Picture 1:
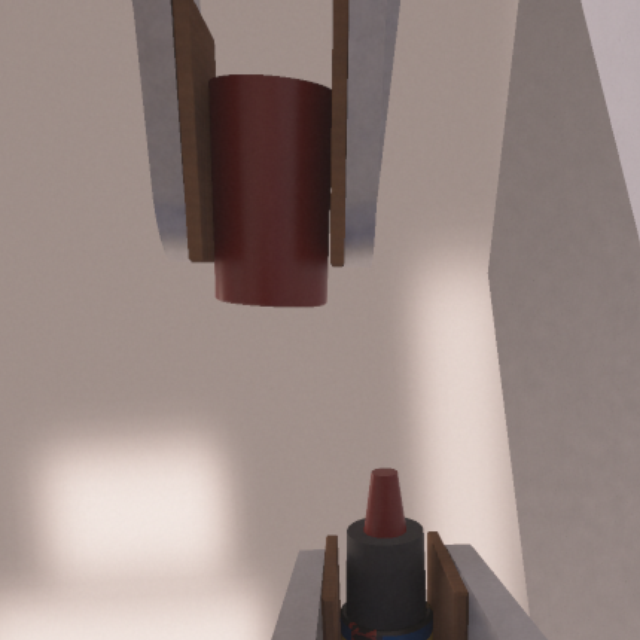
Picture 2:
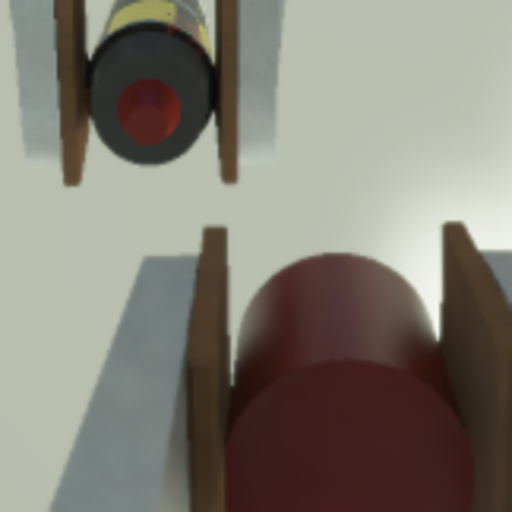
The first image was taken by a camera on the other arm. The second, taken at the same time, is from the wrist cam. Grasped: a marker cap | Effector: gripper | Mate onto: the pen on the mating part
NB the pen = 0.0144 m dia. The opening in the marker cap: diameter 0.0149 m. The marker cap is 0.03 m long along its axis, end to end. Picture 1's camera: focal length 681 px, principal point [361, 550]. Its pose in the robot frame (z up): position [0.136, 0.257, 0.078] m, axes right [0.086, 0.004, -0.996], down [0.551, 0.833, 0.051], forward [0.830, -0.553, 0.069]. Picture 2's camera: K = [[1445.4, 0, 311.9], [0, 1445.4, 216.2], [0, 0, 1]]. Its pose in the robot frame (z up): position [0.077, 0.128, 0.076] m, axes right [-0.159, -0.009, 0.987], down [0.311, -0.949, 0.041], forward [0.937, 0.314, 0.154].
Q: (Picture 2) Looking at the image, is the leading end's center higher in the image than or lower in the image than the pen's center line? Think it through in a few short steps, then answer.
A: Leading end at [336, 347], pen at [147, 125]
Gap along the axis ≈ 25.2 mm
Pushed straight on, it lands at [311, 274]
Its miss has a component of 151.9 px down in the image
Scale that way ≈ 9.0 px/mm
Offset = 151.9 / 9.0 = 16.9 mm
Final answer: Lower
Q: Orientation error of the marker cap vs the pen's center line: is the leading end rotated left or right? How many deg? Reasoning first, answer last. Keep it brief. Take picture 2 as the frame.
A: Leading end at [336, 347]
30 mm back along its center line: [347, 478]
If it were straight, that would be at [381, 479]
The difference has a component of 33.7 px left
At about 13.58 px/mm, that's 33.7 / 13.58 = 2.5 mm
Its tail end leans asin(2.5 / 30) = 5° that way, so its leading end points right
Final answer: Right, 5°
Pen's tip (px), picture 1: [384, 472]
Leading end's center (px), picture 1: [271, 301]
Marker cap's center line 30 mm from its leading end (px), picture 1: [271, 90]
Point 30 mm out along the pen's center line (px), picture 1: [381, 272]
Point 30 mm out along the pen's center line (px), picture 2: [140, 185]
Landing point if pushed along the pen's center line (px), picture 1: [283, 447]
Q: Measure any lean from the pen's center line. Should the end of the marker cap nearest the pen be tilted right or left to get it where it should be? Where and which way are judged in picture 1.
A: right
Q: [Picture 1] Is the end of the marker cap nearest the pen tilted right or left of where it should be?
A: left
